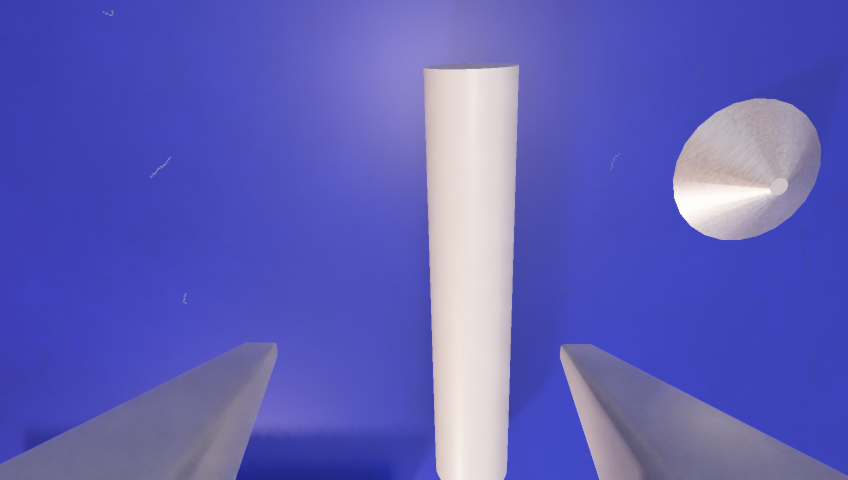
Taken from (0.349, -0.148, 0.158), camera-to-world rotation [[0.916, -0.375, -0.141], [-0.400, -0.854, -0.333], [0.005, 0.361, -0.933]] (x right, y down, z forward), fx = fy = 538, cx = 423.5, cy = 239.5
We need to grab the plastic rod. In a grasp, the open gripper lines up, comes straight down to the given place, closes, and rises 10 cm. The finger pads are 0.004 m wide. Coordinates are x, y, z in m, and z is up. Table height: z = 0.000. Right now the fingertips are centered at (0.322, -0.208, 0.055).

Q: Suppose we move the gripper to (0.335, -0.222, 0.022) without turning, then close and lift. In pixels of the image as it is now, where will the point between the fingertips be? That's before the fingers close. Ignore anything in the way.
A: (479, 306)

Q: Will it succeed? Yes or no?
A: No

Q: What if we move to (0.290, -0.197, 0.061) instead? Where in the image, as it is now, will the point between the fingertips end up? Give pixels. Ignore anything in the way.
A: (260, 374)

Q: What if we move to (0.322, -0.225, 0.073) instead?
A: (452, 463)

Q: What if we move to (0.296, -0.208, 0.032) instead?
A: (332, 335)

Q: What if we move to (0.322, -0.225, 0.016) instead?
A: (441, 320)

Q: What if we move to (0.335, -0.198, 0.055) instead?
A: (456, 290)

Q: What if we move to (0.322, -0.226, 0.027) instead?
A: (444, 342)
